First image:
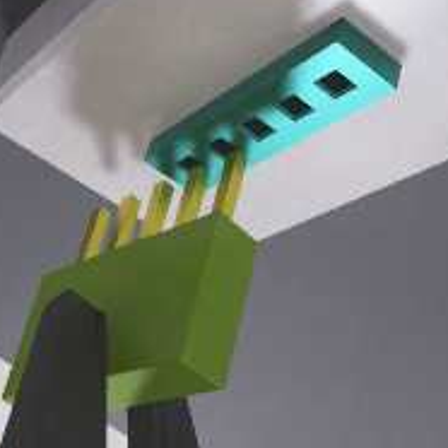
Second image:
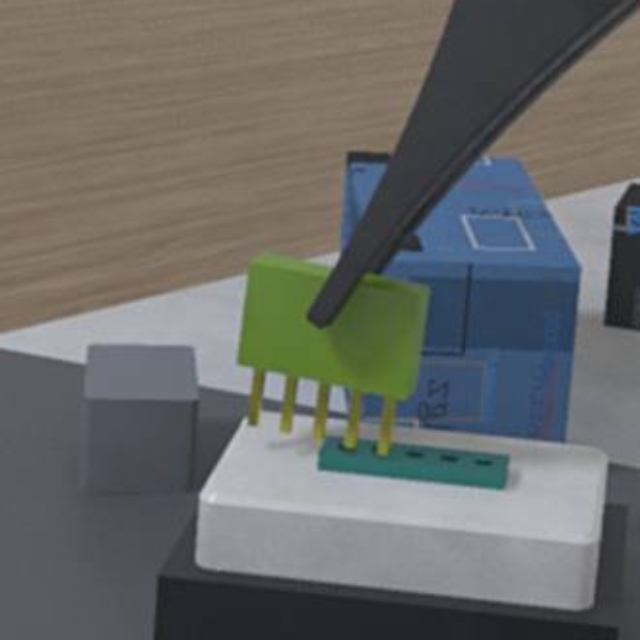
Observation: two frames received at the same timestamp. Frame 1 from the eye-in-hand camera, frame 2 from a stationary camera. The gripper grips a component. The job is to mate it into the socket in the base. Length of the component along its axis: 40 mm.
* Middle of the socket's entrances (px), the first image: [256, 129]
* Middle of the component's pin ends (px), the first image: [164, 186]
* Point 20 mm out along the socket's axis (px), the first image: [226, 242]
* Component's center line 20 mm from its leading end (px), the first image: [135, 285]
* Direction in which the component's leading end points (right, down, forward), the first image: [0.26, -0.86, 0.43]
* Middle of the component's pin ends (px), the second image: [317, 438]
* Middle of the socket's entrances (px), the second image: [415, 453]
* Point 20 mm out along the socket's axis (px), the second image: [421, 370]
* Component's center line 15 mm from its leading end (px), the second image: [326, 376]
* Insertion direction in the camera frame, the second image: [-0.09, 0.99, 0.14]
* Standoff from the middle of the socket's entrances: 1.0 mm
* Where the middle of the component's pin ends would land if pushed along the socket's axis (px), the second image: [317, 443]
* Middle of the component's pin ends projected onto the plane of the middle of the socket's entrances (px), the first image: [166, 180]

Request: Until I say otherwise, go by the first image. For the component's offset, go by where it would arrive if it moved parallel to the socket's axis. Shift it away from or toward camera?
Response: Toward

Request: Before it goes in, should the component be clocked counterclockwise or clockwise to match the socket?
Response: counterclockwise

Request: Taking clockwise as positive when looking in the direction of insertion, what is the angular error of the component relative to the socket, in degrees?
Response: 9°

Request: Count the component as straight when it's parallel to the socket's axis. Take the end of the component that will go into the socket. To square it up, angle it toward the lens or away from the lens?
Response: Toward the lens

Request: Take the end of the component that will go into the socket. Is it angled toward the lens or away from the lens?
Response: Away from the lens

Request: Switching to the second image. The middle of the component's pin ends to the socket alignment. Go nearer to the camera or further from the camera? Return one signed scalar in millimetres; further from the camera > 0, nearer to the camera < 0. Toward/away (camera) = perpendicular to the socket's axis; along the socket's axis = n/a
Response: -2.9

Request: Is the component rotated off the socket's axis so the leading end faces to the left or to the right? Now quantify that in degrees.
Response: 3° left

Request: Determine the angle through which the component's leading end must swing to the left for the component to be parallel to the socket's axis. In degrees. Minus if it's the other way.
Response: -3
